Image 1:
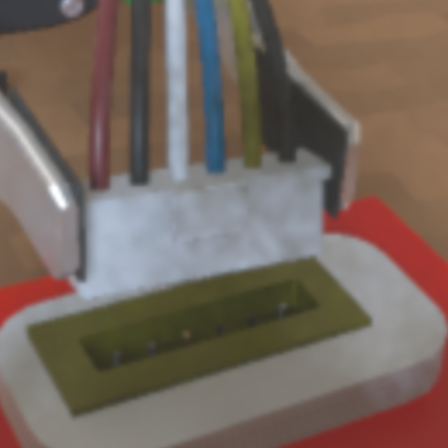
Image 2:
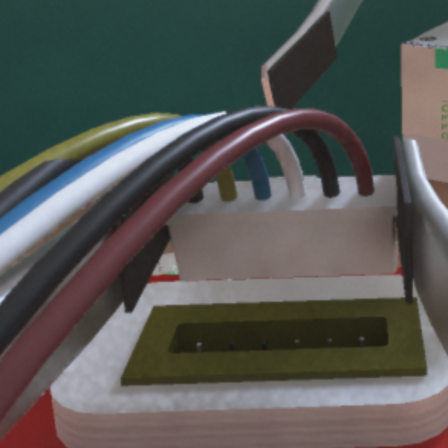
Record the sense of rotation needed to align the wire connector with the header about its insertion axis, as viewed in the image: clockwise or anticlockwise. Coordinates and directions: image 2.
anticlockwise
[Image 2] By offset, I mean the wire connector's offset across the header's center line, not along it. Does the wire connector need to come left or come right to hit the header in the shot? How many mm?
Left, 2.5 mm
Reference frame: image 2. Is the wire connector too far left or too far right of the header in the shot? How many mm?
Right, 2.5 mm
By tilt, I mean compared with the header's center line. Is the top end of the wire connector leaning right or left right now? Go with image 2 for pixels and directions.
Left
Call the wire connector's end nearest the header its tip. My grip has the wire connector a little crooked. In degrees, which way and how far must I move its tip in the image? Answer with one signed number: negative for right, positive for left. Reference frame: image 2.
4°
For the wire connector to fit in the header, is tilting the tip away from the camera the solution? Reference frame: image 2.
No
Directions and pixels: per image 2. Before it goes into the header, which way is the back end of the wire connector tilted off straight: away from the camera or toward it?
The back end is tilted 11° toward the camera.
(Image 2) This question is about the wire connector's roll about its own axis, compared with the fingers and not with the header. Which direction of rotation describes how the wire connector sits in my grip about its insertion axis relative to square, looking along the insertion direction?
Clockwise
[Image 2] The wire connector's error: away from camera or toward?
Away from the camera.
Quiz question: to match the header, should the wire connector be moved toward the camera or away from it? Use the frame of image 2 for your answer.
Toward it
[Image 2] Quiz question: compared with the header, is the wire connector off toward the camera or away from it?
Away from it
